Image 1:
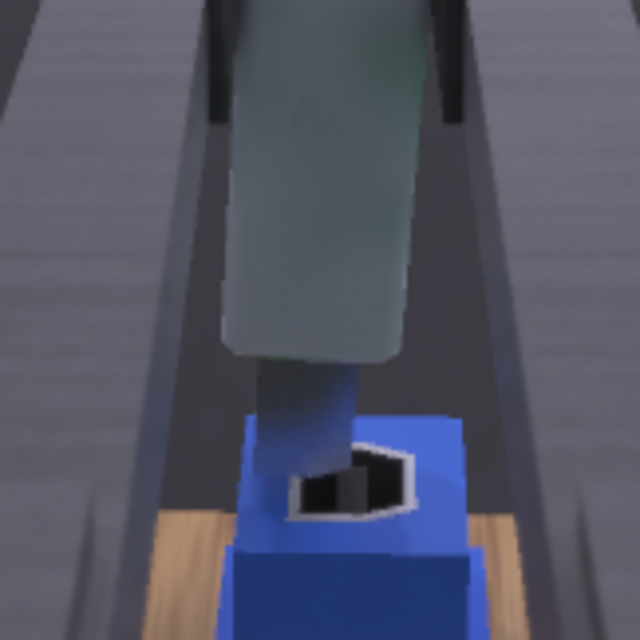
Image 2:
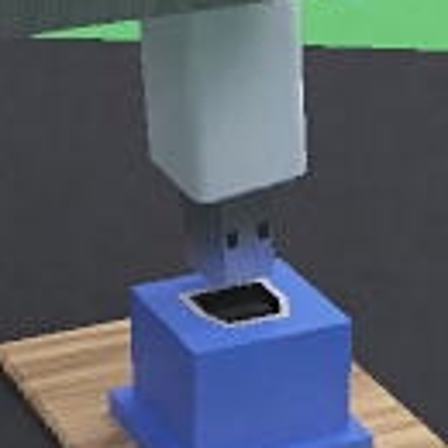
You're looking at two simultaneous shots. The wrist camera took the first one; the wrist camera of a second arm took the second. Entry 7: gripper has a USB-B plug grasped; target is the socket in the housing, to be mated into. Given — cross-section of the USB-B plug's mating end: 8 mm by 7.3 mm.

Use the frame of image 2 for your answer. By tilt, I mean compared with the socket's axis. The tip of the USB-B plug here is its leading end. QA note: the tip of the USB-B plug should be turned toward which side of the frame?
Left
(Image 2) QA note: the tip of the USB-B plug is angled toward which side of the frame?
Right
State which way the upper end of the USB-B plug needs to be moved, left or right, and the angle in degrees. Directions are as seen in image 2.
Right, 3.8 degrees
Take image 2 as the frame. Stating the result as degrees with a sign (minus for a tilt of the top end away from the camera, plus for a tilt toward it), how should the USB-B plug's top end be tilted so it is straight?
-5.9°
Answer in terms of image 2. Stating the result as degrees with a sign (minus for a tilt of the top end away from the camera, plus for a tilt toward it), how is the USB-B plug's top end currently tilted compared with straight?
+5.9°
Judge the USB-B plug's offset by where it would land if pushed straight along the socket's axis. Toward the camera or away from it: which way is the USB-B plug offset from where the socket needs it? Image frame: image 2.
Away
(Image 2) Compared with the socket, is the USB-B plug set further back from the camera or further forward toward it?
Further back
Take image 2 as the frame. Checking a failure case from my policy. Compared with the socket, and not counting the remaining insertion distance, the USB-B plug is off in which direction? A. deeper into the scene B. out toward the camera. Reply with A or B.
A
